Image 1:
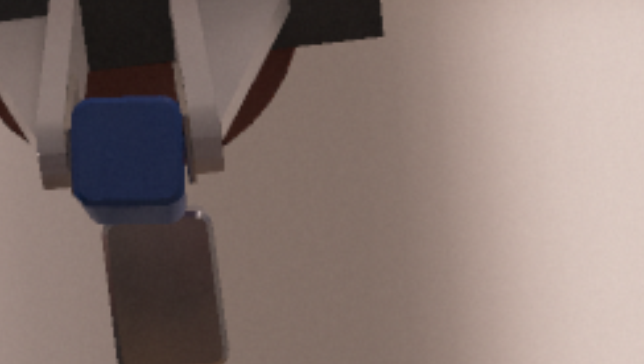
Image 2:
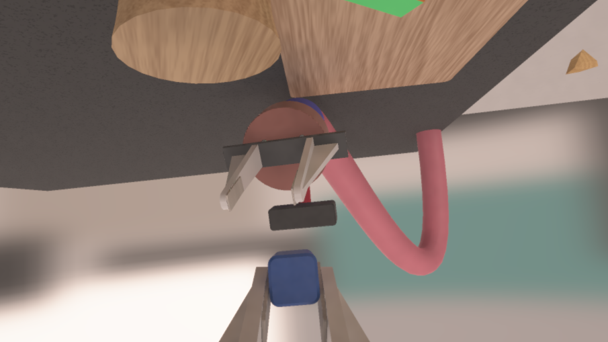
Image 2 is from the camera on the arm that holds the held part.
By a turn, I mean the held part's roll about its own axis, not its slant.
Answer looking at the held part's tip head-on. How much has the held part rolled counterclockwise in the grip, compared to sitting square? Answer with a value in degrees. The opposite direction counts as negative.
-5
